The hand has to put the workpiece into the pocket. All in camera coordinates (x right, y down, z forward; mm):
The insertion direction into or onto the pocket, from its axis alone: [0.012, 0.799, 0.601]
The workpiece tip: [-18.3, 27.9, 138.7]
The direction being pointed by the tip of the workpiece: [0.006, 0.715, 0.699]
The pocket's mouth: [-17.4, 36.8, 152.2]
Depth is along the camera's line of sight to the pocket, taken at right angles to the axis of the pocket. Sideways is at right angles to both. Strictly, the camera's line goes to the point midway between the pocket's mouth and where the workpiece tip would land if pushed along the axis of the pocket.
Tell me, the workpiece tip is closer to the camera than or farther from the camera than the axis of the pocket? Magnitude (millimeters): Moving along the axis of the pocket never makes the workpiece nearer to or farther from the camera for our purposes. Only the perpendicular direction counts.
5.2 mm closer

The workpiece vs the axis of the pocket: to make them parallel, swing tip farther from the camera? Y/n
no

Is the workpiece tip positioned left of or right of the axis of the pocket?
left

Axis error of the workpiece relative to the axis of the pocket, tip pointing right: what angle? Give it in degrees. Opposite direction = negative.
1
